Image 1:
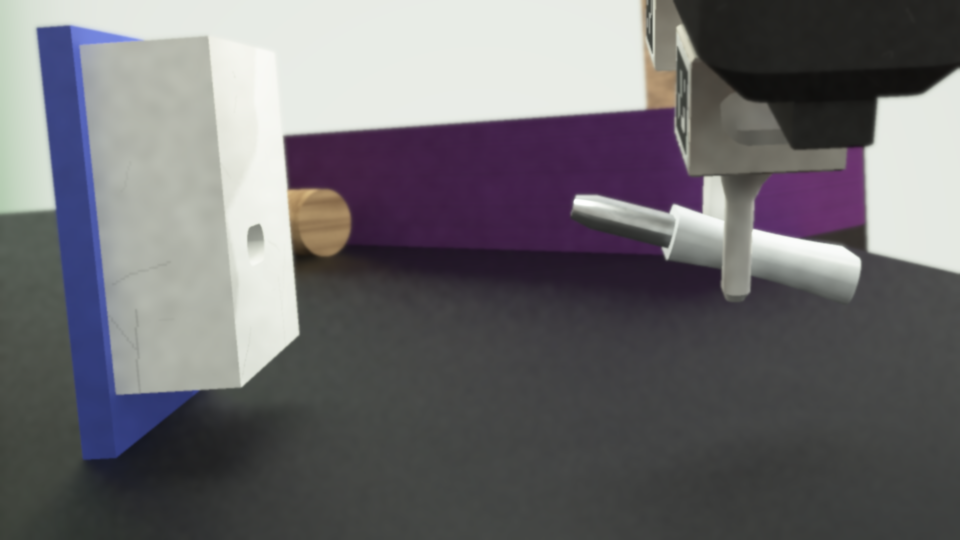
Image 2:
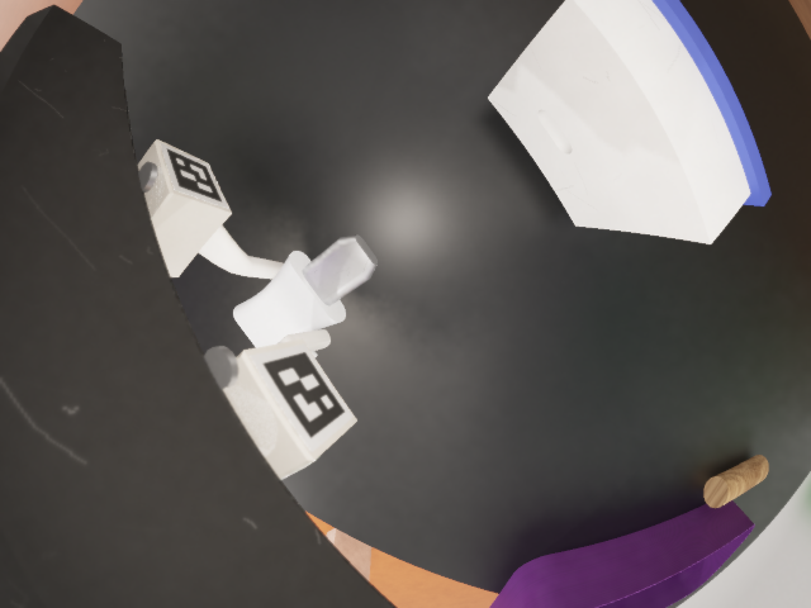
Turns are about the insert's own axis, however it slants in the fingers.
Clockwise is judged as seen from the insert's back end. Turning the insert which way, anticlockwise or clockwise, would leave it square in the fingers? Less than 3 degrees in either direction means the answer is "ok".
Anticlockwise
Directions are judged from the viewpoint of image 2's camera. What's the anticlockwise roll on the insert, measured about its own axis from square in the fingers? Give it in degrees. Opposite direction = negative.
17
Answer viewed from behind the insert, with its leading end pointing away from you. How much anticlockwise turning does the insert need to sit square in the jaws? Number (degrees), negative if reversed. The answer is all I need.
17
